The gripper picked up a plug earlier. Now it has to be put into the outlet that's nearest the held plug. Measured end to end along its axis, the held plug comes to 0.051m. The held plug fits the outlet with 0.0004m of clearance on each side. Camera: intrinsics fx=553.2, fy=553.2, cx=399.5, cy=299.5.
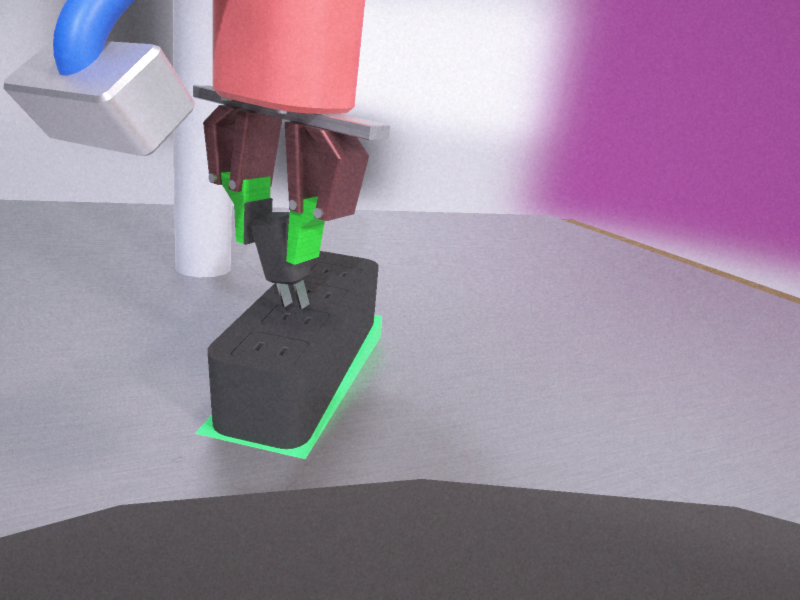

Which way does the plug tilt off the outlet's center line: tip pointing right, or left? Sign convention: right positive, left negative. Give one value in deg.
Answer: 15

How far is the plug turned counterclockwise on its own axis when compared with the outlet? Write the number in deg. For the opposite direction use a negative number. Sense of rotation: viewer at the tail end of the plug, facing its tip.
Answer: -21

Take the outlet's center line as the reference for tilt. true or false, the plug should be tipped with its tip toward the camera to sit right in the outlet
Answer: false

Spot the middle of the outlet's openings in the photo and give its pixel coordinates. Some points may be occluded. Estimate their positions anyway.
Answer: [296, 318]

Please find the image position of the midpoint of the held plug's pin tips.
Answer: [296, 306]

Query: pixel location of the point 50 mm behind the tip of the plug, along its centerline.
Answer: [272, 217]

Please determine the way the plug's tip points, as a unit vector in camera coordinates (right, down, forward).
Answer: [0.17, 0.91, 0.39]

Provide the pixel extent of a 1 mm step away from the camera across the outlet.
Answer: 0.9

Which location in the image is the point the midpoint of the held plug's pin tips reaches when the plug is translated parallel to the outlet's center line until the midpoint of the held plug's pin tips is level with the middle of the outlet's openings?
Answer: [296, 318]
